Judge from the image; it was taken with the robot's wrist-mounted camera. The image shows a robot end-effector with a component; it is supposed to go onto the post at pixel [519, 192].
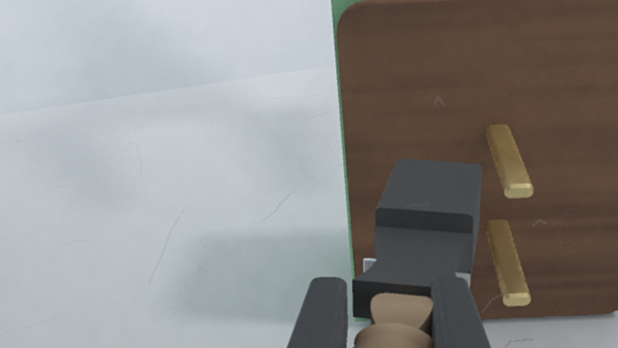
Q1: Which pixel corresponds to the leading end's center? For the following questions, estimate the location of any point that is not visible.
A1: (438, 193)
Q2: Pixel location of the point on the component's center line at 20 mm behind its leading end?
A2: (424, 244)
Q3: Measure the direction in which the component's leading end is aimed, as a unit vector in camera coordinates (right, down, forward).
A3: [0.17, -0.39, 0.91]
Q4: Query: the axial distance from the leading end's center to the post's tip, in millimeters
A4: 4
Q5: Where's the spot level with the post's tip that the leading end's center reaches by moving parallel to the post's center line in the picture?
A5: (436, 184)
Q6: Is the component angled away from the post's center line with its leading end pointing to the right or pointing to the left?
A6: Right
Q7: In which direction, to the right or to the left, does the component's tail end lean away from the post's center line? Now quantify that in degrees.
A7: 10° left
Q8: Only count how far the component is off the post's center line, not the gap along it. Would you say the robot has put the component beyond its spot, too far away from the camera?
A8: No
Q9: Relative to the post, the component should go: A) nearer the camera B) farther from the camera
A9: B
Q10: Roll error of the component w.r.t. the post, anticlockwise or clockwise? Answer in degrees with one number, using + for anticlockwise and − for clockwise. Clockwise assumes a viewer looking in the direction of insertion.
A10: -3
